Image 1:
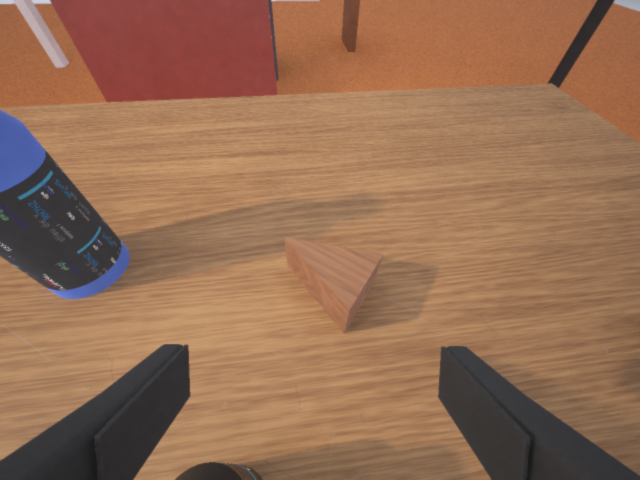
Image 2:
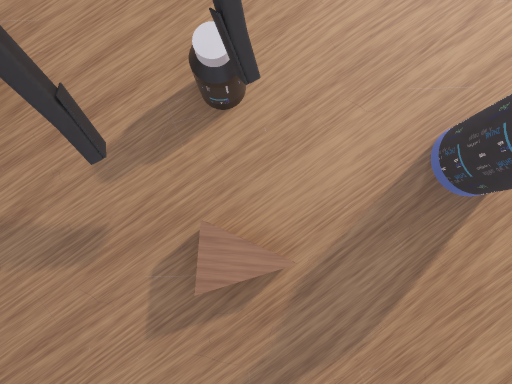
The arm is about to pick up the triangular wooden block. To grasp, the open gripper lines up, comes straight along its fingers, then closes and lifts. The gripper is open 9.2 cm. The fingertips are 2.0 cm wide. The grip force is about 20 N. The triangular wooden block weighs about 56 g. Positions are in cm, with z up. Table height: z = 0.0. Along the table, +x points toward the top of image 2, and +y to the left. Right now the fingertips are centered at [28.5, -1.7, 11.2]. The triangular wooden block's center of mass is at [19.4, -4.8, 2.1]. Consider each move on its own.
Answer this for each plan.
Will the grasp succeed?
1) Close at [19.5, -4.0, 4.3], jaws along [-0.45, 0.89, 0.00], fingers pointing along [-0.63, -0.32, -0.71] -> No.
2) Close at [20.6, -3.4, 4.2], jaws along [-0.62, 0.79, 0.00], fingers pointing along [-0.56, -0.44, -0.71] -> No.
